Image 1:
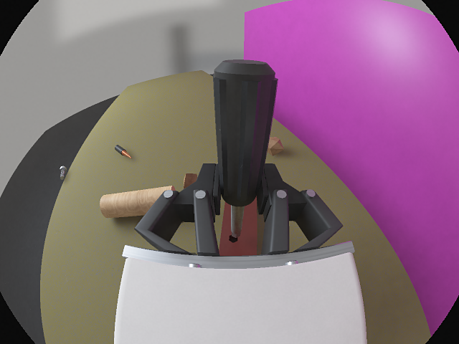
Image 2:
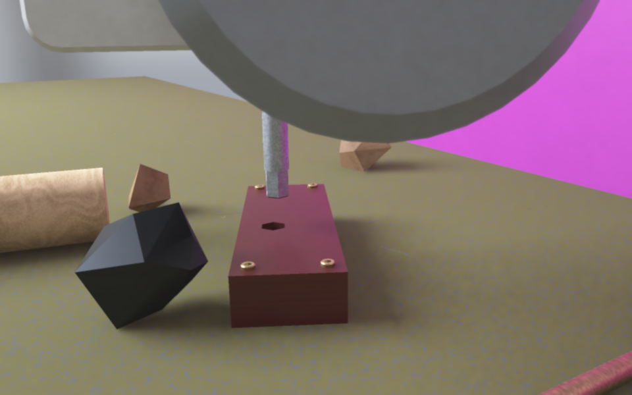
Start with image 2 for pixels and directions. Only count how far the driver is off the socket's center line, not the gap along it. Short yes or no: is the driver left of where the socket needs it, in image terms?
No
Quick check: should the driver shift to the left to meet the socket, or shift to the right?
It should shift to the left.
